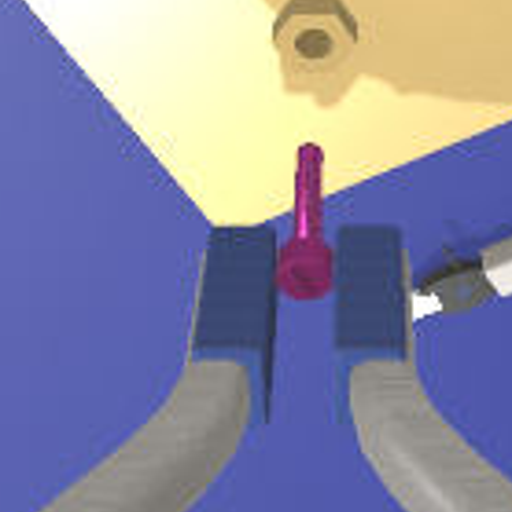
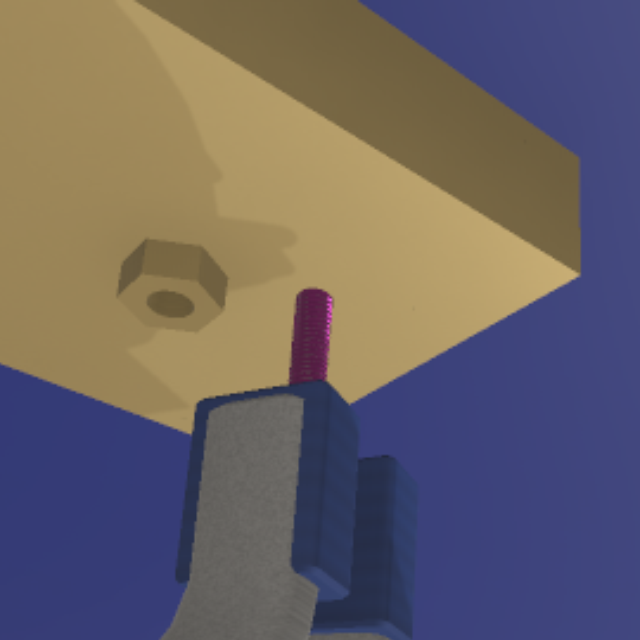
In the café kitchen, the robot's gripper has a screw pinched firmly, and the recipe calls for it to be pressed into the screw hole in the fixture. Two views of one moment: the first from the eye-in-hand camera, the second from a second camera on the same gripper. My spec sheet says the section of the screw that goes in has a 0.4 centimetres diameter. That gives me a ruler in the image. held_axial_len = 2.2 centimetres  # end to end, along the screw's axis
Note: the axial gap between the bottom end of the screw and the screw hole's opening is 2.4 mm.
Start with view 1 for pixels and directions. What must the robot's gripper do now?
Shift the screw 18 mm toward the camera. Then guide it straight in.
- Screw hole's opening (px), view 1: [314, 44]
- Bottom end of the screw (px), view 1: [310, 152]
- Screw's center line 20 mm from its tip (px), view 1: [305, 269]
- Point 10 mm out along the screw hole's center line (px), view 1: [312, 94]
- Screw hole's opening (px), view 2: [170, 304]
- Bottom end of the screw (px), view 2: [314, 298]
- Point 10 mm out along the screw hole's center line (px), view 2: [159, 383]
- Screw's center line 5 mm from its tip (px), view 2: [311, 339]
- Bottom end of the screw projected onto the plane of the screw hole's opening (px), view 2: [316, 278]
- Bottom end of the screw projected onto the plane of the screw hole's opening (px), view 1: [310, 139]
